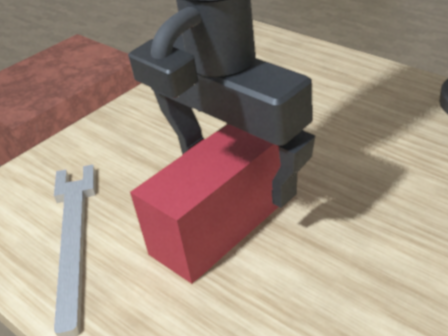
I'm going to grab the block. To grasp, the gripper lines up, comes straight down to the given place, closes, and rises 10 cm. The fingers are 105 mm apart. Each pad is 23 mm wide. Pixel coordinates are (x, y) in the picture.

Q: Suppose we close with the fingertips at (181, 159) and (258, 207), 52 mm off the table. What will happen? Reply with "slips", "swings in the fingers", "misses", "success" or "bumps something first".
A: success
